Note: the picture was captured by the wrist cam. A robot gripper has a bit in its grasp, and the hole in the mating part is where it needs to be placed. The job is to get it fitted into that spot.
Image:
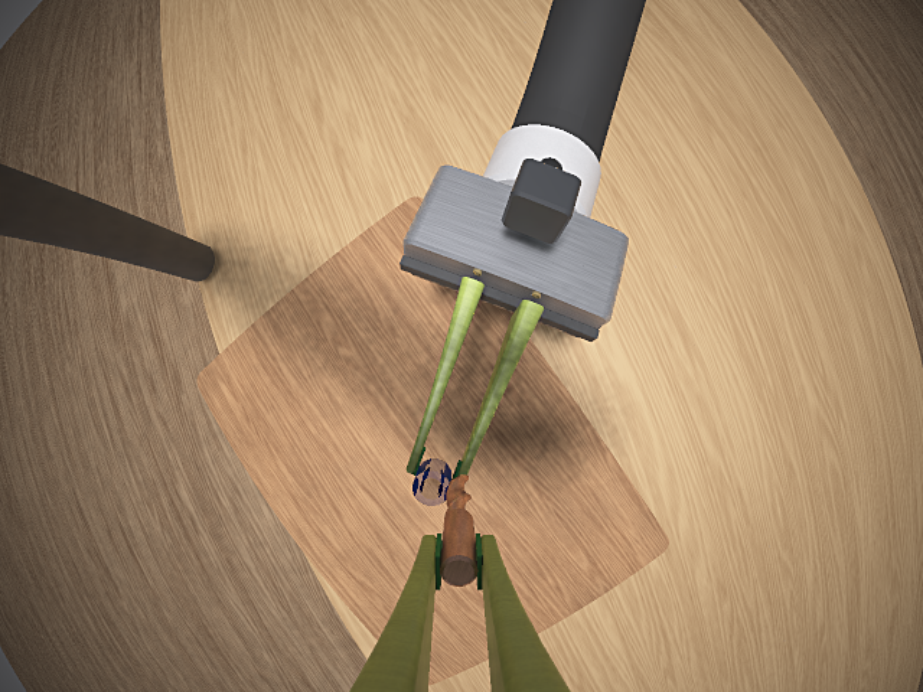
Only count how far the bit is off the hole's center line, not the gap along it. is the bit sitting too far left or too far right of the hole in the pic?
too far right
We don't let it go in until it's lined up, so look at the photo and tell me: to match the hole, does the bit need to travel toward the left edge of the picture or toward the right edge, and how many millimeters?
Toward the left edge, 12.3 mm
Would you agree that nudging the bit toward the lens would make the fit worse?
Yes
